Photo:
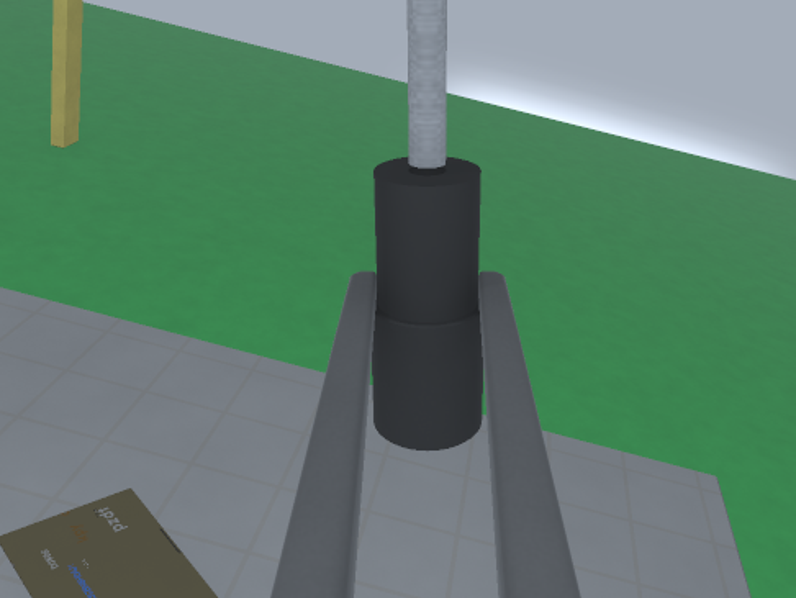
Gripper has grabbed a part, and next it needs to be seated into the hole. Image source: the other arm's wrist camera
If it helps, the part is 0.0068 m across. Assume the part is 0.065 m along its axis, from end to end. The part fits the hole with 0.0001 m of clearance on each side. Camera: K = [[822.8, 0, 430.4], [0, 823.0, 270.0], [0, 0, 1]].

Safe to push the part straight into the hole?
Yes. It's lined up and straight, so push it straight in.
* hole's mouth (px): (427, 170)
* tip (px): (427, 162)
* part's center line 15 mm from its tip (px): (427, 80)
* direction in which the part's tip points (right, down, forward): [0.00, 0.92, 0.40]
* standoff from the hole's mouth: 0.001 m
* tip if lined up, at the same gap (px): (427, 162)
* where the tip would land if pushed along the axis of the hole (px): (427, 170)
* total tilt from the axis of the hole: 0°
